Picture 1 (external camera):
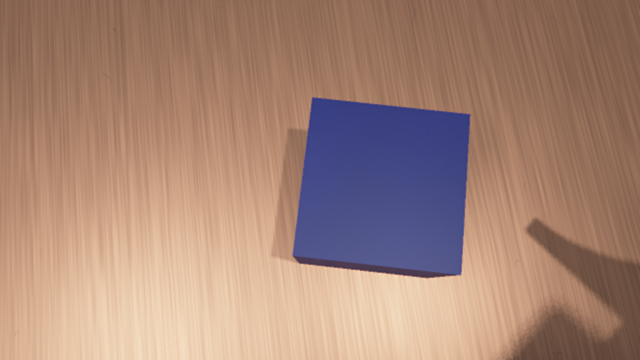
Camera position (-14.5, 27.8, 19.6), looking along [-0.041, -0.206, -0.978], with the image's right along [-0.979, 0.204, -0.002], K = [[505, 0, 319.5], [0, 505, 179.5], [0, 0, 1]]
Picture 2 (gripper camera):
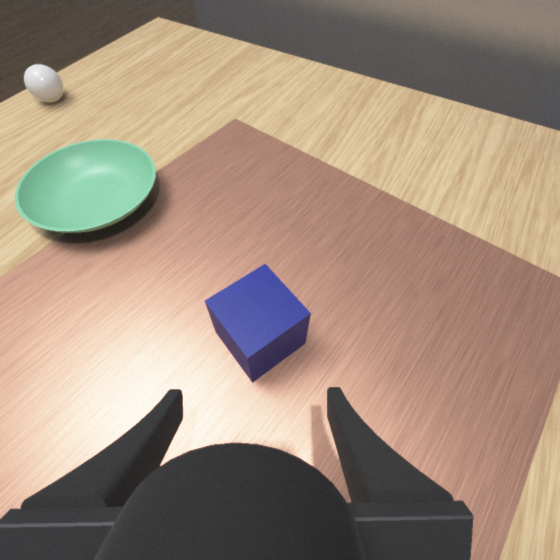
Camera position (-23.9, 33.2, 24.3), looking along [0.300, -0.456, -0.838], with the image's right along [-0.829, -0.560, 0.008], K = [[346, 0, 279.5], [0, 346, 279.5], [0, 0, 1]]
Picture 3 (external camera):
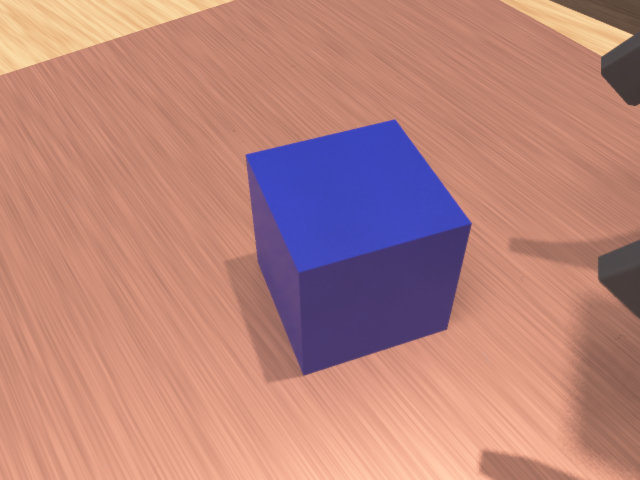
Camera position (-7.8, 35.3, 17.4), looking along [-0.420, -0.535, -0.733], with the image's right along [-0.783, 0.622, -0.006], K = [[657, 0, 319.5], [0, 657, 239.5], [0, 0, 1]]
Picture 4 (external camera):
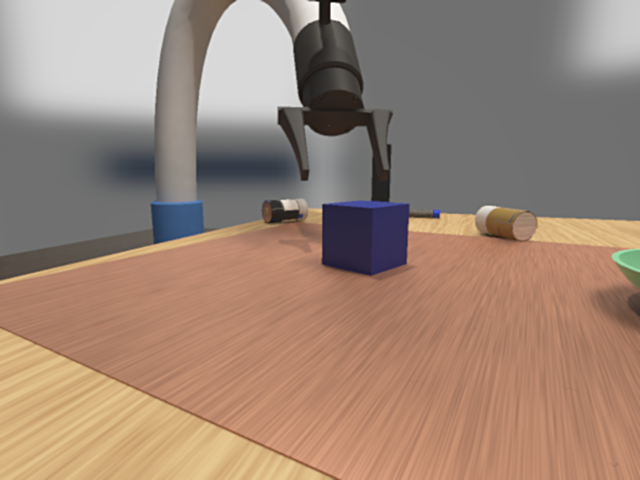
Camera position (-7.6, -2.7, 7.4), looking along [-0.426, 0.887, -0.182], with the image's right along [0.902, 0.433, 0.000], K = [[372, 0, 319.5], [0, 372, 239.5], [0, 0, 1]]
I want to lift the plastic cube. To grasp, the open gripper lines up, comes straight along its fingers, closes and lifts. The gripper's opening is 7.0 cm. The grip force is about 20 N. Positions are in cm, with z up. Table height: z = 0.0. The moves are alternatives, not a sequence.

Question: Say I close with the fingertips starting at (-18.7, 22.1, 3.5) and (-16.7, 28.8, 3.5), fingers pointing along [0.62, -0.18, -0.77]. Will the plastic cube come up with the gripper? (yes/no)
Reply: yes

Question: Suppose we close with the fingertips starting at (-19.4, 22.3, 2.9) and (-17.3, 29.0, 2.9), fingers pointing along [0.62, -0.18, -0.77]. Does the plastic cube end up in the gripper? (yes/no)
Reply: yes

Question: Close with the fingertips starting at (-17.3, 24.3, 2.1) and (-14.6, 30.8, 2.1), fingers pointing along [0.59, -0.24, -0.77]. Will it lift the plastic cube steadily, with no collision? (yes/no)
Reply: no

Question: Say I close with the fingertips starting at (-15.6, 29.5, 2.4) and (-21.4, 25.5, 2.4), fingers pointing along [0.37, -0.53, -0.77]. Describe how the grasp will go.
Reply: It slips out as the fingers close.

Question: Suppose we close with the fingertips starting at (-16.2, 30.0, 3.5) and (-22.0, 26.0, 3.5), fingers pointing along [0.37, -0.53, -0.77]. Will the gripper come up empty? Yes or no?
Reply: Yes

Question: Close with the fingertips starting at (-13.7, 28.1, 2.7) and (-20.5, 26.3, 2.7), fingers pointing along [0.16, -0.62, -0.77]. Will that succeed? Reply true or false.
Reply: false

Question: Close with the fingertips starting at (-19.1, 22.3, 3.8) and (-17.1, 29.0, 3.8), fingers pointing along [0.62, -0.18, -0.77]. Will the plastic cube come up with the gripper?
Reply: Yes

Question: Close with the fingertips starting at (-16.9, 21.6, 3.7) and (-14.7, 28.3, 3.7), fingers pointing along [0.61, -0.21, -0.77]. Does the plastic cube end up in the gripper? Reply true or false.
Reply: true
